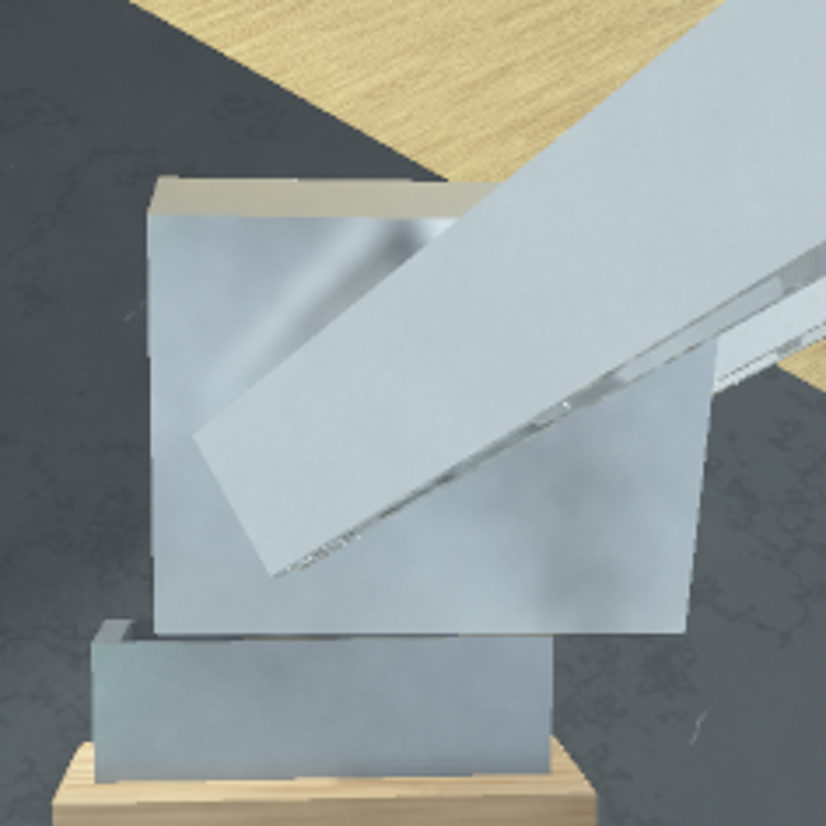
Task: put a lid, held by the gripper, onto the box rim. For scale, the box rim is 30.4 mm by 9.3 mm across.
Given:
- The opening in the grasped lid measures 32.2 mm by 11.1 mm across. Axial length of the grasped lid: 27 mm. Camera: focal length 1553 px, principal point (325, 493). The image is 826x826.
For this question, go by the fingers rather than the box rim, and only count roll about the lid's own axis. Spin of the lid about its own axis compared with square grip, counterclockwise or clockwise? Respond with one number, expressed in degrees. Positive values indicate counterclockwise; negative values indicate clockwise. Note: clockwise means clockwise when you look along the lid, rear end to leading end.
20
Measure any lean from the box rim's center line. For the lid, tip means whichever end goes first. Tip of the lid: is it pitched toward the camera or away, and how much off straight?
Away, 15°
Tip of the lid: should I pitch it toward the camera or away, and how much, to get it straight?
Toward, 15°
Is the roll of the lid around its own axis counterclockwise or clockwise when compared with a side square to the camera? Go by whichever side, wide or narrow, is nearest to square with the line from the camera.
Counterclockwise
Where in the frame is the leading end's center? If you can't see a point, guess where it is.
(411, 594)
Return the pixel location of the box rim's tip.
(320, 627)
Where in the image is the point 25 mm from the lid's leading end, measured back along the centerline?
(428, 234)
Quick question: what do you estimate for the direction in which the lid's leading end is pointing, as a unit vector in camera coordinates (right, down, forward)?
[-0.02, 0.94, 0.35]
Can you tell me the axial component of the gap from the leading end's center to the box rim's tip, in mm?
2.2 mm
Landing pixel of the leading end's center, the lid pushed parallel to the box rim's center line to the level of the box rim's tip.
(411, 625)
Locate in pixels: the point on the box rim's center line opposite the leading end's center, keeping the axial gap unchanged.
(320, 596)
